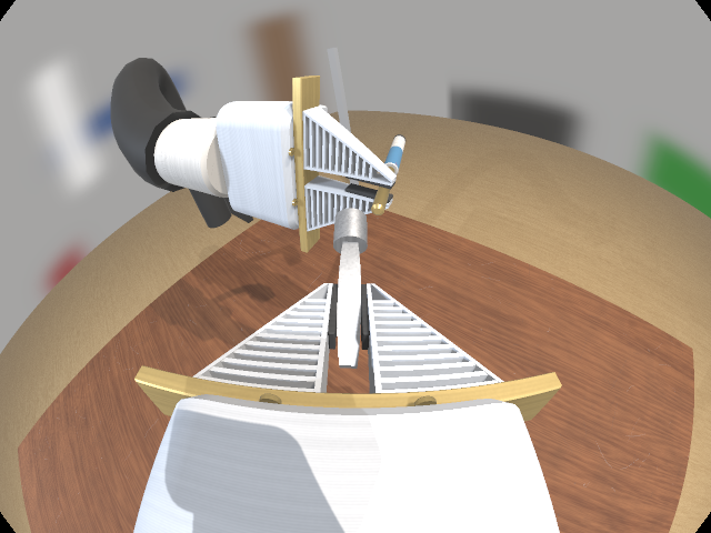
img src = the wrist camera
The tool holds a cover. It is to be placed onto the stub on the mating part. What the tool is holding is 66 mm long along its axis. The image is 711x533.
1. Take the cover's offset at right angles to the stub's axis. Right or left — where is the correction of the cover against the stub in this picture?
Right
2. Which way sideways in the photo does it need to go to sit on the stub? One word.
right
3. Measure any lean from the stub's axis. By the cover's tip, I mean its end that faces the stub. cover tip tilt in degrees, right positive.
-16
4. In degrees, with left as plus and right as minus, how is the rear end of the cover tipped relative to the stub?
-16°
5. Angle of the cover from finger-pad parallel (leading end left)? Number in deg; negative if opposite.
0
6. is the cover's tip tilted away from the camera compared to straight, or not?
no
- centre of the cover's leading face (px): (350, 218)
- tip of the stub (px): (377, 211)
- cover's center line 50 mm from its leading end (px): (348, 323)
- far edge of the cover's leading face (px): (346, 227)
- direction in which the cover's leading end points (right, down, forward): [0.01, -0.86, 0.50]
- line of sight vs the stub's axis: 32°
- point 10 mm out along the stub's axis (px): (373, 222)
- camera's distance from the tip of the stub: 13.3 cm
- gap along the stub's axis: 10.9 mm
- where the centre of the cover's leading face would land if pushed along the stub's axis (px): (356, 206)
